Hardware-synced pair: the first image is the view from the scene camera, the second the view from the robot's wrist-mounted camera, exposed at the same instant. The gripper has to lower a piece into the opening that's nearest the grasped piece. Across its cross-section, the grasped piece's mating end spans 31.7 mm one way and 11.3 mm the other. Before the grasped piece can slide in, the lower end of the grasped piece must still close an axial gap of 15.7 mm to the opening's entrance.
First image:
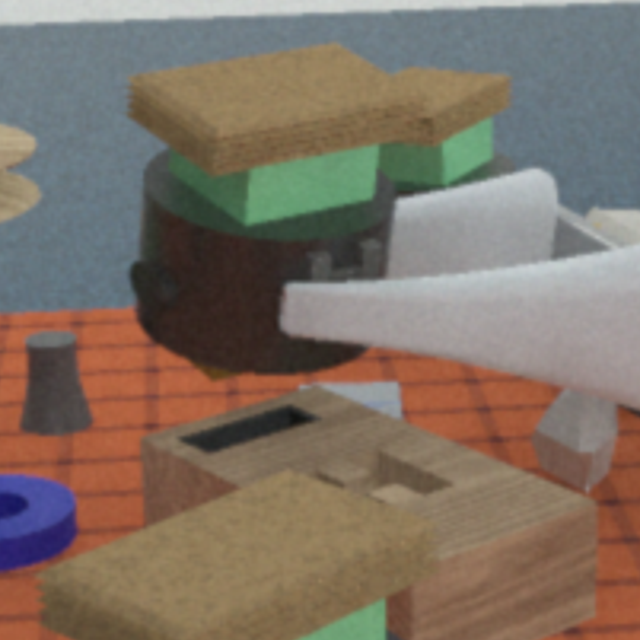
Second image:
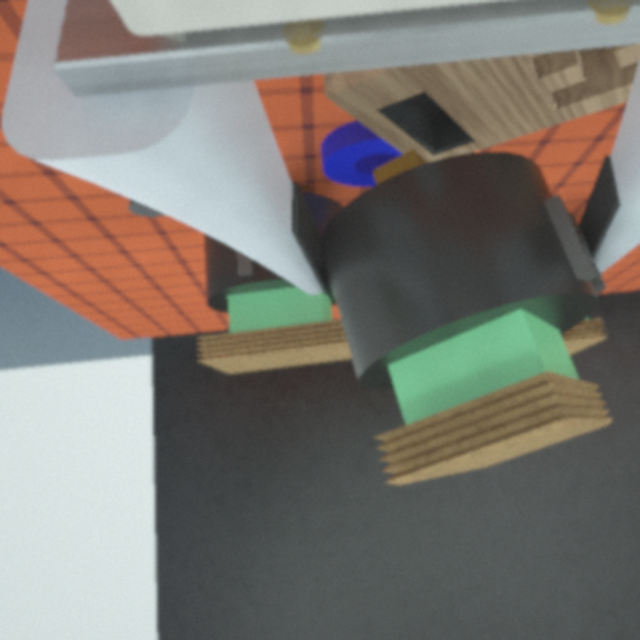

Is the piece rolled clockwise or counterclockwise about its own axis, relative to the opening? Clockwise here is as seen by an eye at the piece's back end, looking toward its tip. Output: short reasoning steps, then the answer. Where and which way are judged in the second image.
Across its tip, its midline runs from (400,189) to (437,170)
Matched to the opening, that would run from (401,189) to (437,170)
So it's rolled about 2° clockwise
So: Clockwise
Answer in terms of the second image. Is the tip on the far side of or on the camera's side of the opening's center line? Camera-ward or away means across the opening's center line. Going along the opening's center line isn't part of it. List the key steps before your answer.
The second image: tip at (419,180), opening at (429,126)
The first image: tip at (254,358), opening at (250,428)
Let g be the gap along the axis, d the offset away from the second image's camera, and s the offset to the right in the second image
s ≈ -4.7 mm
In the second image it looks 12.7 mm out along the axis: 0.89 g + 0.46 d + 0.01 s = 12.7
In the first image it looks 1.6 mm across the axis (right is positive): -0.97 d + 0.24 s = 1.6
Solving: g = 15.8 mm, d = -2.8 mm
So: Camera's side
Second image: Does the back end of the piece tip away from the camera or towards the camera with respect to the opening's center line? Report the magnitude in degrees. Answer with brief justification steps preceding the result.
If it were straight, the piece would be seen about 67° from end-on
It's seen about 63° from end-on
Its back end leans 67 - 63 = 4° towards the camera, so its tip points away from the camera
So: Towards, 4 deg
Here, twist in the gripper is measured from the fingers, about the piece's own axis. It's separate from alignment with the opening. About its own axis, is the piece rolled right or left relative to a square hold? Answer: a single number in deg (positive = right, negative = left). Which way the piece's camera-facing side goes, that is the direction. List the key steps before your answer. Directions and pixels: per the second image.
Across its tip, its midline runs from (400,189) to (437,170)
Square in the fingers, that would run from (398,186) to (439,173)
So it's rolled about 22° left
So: -22
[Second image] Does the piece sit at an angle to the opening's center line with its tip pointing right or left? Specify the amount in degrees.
Left, 11 deg
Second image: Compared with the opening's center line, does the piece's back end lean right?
Yes
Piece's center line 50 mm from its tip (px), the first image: (272,164)
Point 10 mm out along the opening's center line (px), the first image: (248,389)
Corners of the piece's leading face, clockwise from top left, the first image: (188,361), (293,335), (318,355), (213,382)
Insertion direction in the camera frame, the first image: [0.02, 0.94, 0.35]
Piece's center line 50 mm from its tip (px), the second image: (486,366)
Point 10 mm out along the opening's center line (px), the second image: (434,161)
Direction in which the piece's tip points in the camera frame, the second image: [-0.29, -0.89, 0.35]
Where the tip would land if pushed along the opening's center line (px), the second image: (411,124)
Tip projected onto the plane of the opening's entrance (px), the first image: (256,420)
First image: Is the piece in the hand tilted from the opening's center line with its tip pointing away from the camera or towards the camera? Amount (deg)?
Away, 9 deg
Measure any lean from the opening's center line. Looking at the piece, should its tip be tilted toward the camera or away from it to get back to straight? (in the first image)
toward
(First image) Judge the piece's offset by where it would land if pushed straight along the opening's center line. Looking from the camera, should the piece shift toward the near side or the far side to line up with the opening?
Near side
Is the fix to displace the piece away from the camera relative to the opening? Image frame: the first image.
No
